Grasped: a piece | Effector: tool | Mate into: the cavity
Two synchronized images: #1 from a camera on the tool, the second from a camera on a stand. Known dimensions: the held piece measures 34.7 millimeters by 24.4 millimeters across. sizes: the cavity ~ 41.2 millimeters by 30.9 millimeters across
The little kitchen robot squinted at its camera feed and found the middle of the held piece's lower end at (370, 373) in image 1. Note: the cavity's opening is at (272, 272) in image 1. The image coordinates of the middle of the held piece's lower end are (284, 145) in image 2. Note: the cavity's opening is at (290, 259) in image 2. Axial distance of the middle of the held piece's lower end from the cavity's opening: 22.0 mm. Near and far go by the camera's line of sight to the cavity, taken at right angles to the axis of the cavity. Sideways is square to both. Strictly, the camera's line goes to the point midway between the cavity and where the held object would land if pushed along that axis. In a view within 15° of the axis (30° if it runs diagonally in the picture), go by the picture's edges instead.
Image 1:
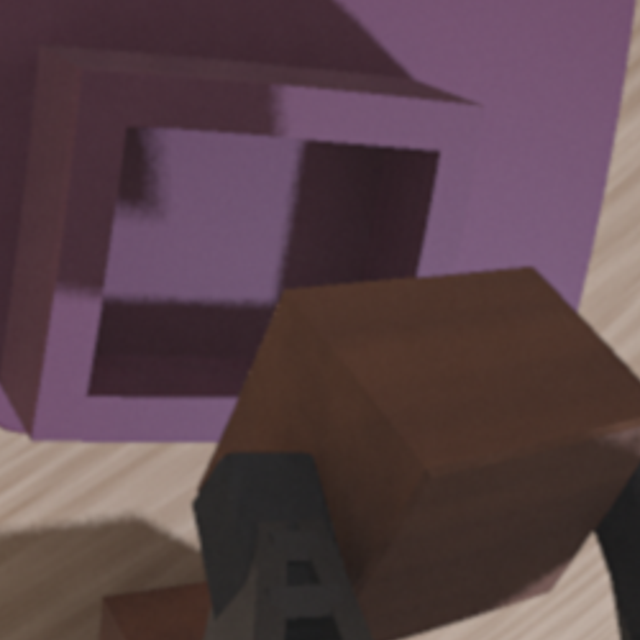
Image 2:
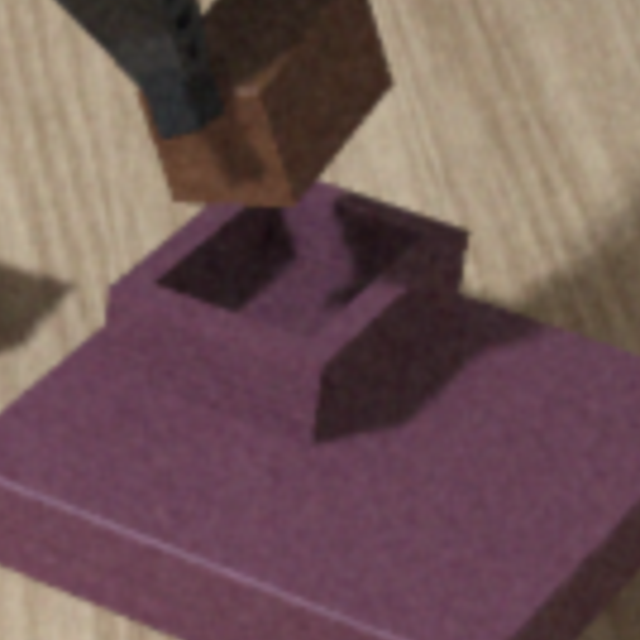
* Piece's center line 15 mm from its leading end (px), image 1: (452, 478)
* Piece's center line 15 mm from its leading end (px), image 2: (260, 71)
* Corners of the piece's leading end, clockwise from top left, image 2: (274, 87), (390, 88), (295, 207), (178, 202)
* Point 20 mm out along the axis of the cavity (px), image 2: (302, 157)
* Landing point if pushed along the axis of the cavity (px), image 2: (271, 257)
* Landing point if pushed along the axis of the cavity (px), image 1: (279, 297)
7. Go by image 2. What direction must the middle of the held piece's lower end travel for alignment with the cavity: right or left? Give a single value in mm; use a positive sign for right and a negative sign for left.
3.3
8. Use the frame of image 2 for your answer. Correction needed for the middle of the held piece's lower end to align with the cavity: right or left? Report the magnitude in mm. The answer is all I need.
3.3 mm right
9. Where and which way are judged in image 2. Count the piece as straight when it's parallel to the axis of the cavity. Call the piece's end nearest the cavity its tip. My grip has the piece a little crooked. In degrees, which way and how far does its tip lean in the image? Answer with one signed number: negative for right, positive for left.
-21°
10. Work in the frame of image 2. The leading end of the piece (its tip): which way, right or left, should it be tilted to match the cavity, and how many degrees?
Left, 21°
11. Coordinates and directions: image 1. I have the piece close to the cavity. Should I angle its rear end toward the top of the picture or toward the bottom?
Top
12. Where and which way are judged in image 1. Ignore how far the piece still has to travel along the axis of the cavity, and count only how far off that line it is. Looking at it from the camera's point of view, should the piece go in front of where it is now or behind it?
front
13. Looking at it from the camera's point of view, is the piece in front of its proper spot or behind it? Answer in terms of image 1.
behind
